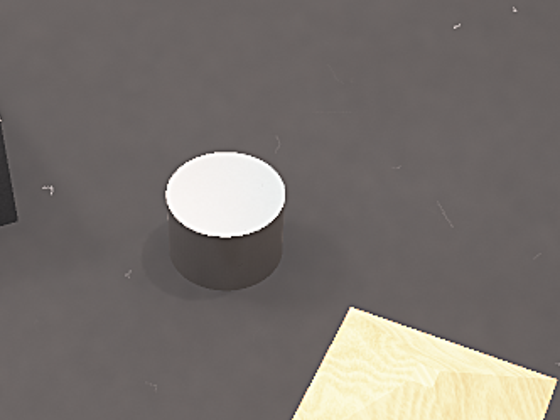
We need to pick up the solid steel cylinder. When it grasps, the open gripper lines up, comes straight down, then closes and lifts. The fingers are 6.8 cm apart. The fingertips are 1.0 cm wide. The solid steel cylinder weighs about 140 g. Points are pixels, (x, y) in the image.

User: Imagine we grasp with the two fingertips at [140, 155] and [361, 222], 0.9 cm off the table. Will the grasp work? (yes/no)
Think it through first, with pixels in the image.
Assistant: Way in: clear.
The fingers overlap it by 1.3 cm from their tips.
They meet a corner or a slope.
That's too steep for friction to hold.
Answer: no
